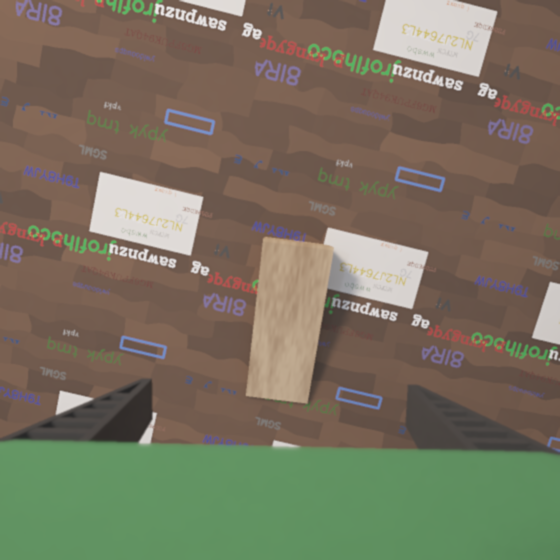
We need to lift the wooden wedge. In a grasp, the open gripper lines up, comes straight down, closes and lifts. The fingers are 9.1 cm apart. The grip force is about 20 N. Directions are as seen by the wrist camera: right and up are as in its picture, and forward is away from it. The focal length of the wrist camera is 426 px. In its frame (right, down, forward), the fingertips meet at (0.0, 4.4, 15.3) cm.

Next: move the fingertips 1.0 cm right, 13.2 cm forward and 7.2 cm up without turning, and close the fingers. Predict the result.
It's held firmly, and lifts cleanly.

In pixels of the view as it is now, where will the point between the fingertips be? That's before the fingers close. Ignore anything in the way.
(294, 238)

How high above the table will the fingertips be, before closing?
1.0 cm
